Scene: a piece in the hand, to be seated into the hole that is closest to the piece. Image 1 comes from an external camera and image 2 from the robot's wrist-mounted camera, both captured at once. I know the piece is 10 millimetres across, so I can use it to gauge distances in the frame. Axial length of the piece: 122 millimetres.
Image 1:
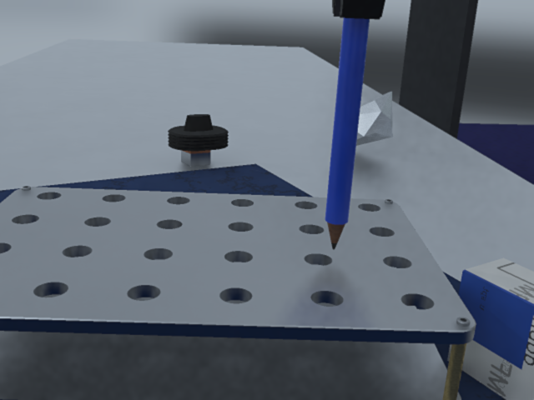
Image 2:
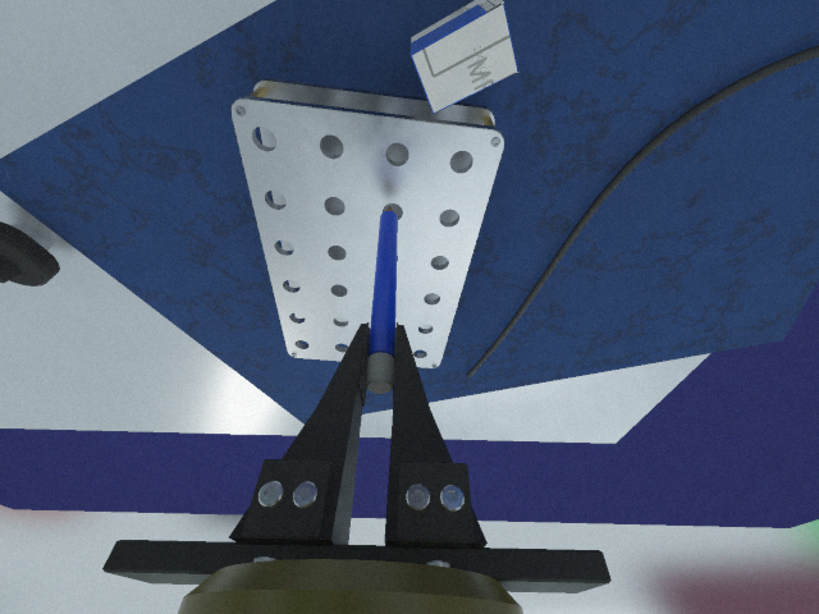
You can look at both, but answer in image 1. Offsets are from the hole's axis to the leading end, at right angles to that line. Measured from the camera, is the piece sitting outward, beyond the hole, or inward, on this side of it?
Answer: Outward

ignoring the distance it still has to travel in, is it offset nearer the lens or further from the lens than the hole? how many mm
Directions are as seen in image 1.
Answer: further from the lens, 2.9 mm

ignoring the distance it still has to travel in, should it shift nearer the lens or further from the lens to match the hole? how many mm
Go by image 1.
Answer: nearer the lens, 2.9 mm

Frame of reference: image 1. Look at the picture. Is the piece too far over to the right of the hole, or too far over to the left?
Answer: right

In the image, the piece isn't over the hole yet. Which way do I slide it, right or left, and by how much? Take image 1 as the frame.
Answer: Left, 6.3 mm

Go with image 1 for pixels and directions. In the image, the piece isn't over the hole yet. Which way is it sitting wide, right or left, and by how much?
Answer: Right, 6.3 mm

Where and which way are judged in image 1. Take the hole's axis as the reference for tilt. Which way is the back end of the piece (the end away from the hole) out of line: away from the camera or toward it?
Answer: Toward it

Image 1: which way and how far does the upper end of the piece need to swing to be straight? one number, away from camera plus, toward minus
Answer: +2°

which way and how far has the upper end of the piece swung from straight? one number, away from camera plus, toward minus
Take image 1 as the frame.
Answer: -2°
